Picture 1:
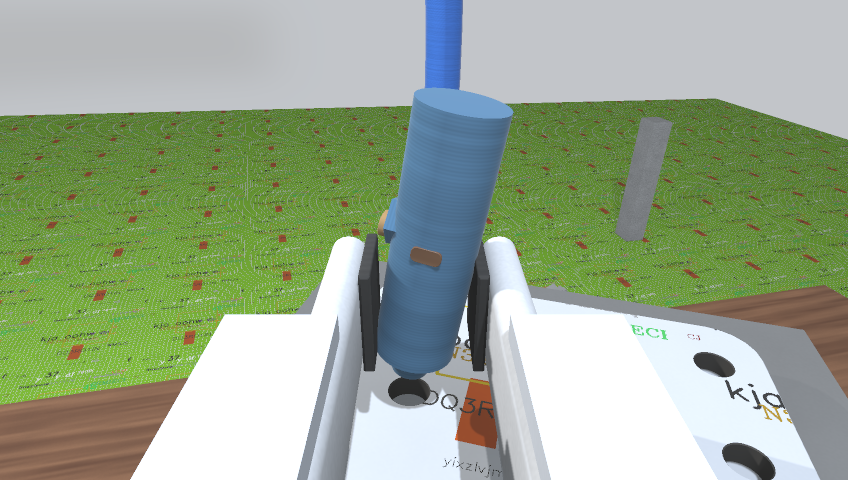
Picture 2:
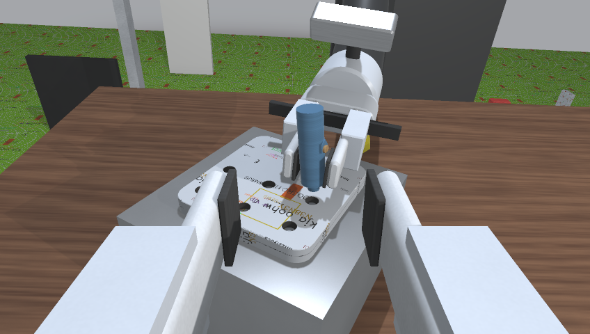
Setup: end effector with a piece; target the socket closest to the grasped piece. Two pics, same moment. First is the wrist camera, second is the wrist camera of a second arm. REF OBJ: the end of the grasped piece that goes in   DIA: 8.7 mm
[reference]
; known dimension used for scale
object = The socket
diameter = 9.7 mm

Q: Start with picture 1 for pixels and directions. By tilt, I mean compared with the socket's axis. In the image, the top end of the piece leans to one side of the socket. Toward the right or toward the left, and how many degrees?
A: Toward the right, 7°
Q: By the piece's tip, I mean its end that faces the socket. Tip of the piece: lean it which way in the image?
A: Right
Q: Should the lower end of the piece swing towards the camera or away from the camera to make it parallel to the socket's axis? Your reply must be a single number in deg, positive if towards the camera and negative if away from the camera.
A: +1
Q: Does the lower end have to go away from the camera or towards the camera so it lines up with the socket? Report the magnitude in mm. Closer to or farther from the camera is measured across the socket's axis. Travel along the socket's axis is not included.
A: 2 mm away
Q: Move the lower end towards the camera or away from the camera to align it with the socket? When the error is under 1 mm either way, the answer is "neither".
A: away
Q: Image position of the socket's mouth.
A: (409, 390)
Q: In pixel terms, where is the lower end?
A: (409, 366)
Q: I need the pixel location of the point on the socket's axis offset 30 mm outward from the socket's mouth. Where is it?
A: (413, 284)
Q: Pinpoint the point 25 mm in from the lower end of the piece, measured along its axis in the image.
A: (428, 275)
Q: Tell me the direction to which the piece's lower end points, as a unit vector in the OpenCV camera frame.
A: [-0.17, 0.87, 0.47]
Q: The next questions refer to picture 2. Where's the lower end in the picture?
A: (313, 188)
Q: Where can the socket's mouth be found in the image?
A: (312, 200)
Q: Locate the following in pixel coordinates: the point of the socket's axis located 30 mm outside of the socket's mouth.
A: (315, 166)
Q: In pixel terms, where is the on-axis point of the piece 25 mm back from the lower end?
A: (312, 158)
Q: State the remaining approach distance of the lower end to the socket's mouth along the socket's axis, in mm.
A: 9 mm
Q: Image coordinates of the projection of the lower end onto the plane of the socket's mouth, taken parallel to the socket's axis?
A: (312, 198)
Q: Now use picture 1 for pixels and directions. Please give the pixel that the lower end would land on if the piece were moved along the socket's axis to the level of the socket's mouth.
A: (408, 396)
